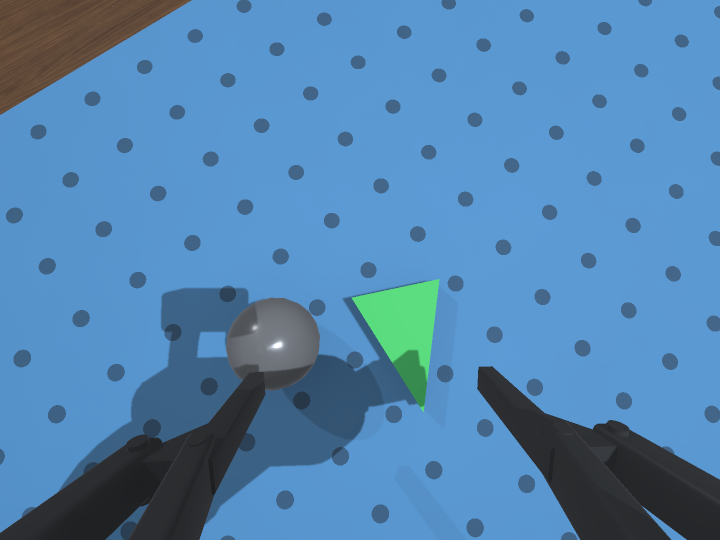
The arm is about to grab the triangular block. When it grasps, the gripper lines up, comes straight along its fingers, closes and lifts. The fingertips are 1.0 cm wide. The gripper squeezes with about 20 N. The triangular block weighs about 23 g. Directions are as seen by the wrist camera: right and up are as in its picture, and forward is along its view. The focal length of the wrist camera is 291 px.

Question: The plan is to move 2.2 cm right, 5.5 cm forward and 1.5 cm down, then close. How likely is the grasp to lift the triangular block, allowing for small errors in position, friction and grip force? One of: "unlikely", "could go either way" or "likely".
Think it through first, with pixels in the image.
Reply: Open fingertips: (333, 373) and (477, 369)
Their height above the table: 0.6 cm
Way in: clear.
The fingers overlap it by 1.0 cm from their tips.
Width at the pads: 1.8 cm
Once gripped, the pads press on it about 20° from head-on.
Weight: about 23 g
Center of mass: (402, 327)
The pads can hold that.
Answer: likely

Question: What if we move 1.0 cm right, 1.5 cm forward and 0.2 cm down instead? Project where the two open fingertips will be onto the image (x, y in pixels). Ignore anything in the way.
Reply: (298, 374) and (486, 369)

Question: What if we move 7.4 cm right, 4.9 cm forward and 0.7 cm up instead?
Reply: (422, 338) and (571, 334)
